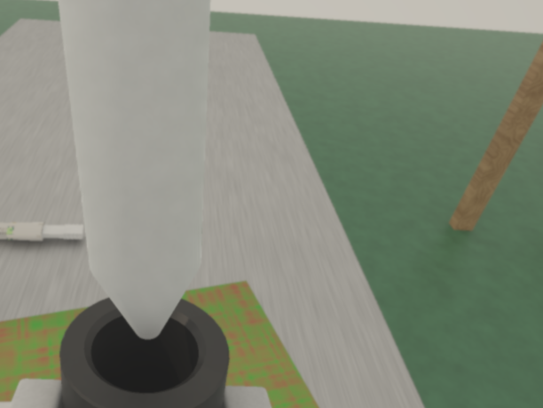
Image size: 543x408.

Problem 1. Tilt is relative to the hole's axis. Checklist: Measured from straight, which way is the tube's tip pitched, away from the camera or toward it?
The tip is pitched 4° away from the camera.
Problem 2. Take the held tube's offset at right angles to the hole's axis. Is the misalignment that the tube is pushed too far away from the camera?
Yes
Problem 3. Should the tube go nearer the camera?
Yes
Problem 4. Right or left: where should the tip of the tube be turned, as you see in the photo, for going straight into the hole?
left
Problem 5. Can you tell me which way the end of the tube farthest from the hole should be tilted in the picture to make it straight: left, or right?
Right
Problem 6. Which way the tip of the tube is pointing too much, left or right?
It points too much to the right.
